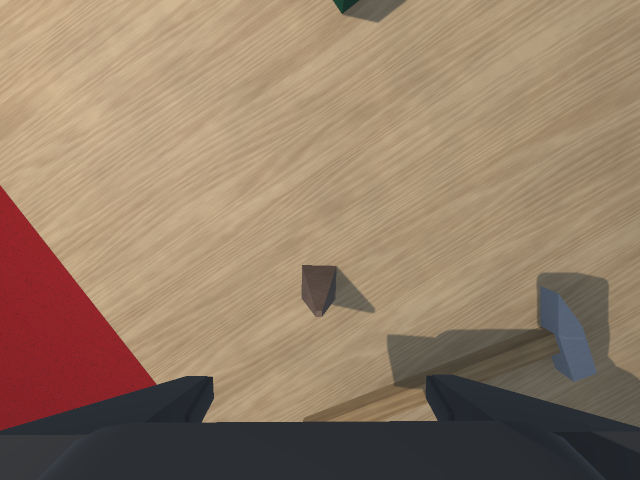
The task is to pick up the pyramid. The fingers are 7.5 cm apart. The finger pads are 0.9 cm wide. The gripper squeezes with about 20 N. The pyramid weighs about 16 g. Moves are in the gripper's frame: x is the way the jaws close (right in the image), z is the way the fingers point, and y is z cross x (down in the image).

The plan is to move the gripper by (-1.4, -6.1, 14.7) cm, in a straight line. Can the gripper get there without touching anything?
Yes.
